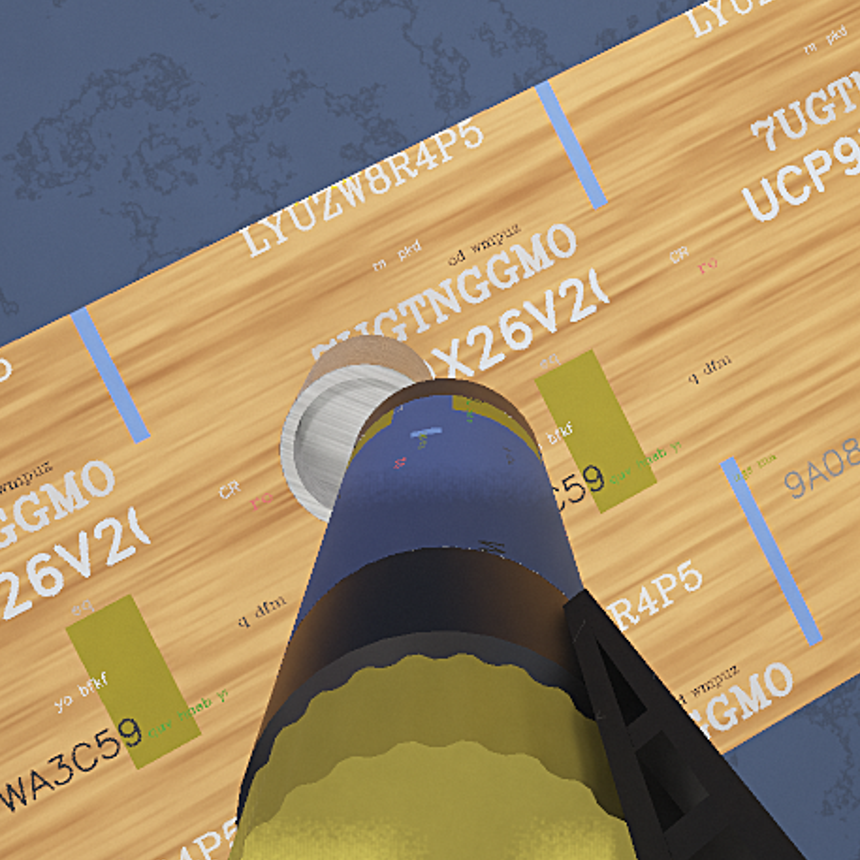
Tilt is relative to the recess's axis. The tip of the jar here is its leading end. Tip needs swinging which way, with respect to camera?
Away from the camera.
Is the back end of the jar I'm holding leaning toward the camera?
No.
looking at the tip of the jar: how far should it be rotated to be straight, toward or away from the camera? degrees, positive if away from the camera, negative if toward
+4°
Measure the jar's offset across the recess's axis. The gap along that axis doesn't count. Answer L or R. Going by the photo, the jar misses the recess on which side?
R
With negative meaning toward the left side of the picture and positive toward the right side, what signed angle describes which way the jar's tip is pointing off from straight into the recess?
+4°
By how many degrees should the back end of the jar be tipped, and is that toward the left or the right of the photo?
4°, toward the right.
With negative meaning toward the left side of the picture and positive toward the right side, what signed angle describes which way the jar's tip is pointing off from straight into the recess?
+4°
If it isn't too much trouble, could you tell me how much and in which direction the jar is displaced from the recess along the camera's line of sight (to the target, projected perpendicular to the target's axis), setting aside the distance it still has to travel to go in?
23 mm toward the camera
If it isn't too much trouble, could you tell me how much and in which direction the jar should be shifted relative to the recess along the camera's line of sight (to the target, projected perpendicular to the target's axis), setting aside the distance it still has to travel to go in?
23 mm away from the camera
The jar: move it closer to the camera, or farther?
Farther
